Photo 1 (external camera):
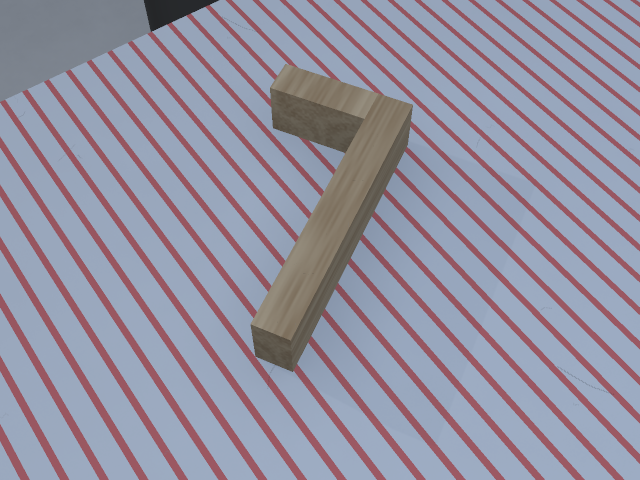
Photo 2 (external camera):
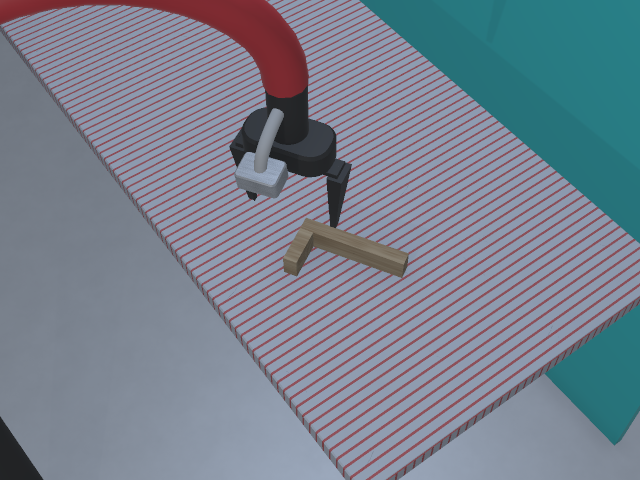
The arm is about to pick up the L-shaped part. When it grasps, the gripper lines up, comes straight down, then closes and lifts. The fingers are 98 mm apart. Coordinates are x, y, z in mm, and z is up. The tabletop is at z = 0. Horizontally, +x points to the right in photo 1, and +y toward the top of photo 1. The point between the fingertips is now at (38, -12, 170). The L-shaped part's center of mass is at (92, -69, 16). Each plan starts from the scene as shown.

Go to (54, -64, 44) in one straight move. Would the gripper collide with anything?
No

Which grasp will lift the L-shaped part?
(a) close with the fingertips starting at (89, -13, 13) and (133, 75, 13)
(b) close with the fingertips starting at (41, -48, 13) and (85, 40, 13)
(b)

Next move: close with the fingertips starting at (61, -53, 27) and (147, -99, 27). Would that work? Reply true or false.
true

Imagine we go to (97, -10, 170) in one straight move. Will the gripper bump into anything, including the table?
No.

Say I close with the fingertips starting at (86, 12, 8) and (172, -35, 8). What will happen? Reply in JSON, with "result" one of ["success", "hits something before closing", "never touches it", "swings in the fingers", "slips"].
{"result": "never touches it"}

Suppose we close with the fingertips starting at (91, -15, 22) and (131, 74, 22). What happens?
A finger hits the L-shaped part on the way in.
